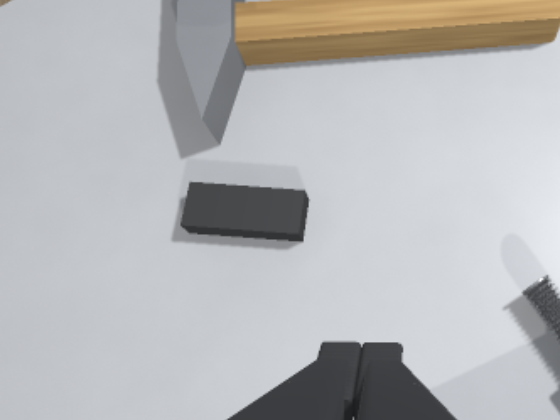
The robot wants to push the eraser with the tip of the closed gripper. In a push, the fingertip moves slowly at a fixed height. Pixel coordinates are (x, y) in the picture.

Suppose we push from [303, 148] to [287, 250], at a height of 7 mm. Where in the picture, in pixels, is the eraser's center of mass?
[246, 211]

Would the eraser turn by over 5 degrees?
Yes.
